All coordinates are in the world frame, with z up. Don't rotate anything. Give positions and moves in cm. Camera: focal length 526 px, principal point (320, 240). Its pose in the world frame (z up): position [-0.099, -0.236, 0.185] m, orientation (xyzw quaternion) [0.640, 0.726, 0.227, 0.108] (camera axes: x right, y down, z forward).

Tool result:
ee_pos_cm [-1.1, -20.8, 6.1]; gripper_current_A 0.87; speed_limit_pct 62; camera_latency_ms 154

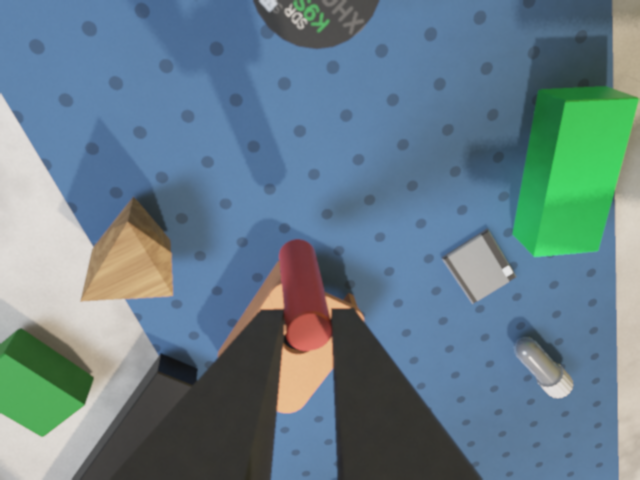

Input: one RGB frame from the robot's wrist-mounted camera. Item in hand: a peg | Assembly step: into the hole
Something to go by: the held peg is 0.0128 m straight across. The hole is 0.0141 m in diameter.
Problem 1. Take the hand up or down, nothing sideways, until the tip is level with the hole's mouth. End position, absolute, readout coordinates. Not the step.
[-1.1, -20.8, 5.7]
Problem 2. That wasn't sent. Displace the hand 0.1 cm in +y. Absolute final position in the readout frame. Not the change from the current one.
[-1.1, -20.7, 6.1]
